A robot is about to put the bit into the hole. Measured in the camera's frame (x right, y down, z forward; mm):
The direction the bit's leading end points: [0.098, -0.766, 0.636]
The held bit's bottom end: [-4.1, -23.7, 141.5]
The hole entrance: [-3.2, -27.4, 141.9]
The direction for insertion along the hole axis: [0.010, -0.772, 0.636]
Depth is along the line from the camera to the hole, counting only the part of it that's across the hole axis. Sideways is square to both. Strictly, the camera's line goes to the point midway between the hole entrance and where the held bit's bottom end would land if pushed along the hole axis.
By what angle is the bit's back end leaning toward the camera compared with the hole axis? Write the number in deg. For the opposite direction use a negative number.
0
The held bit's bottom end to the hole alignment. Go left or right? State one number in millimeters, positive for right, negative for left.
1
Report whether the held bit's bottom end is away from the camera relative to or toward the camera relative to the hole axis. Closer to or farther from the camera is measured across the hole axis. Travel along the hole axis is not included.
away
